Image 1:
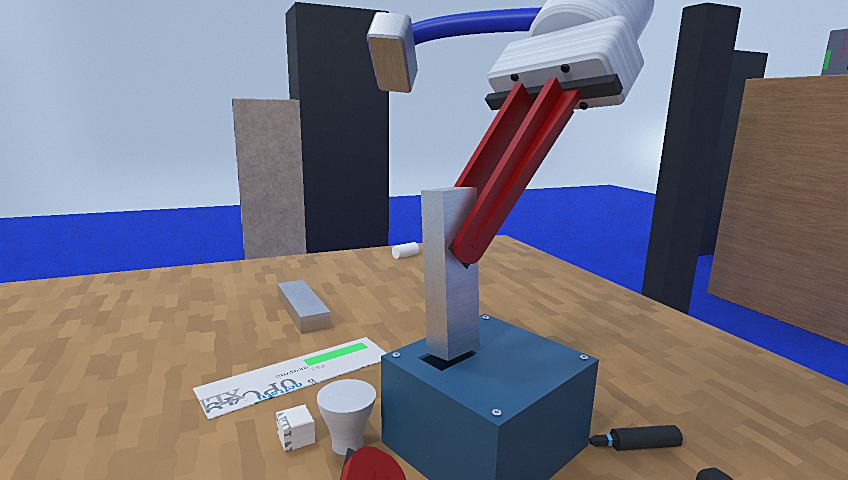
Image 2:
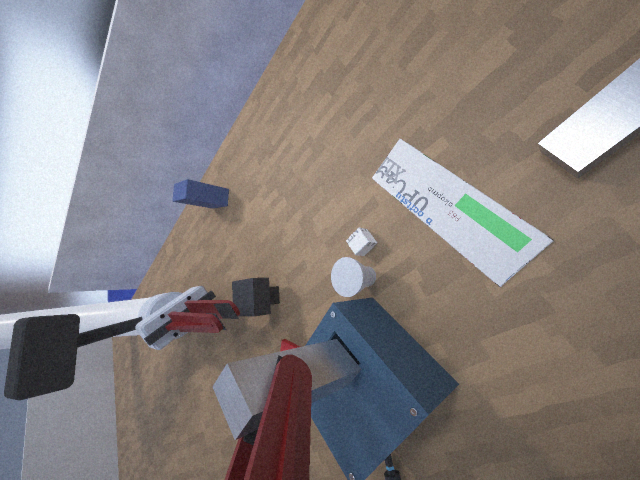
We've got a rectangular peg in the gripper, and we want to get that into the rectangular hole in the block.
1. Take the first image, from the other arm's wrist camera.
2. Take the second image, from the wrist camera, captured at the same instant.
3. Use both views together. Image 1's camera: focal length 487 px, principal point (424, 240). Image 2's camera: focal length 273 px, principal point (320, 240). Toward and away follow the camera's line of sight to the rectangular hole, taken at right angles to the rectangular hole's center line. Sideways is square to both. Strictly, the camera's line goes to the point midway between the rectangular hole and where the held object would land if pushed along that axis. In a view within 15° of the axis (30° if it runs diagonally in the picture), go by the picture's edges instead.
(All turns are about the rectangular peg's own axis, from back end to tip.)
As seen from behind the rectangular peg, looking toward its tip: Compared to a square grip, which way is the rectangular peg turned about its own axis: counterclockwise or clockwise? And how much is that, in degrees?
Counterclockwise, 3 degrees

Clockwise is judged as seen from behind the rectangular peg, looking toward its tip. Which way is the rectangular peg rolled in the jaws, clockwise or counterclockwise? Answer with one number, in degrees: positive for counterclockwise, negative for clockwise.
+3

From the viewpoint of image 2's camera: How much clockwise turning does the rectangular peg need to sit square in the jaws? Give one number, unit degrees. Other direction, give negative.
+3
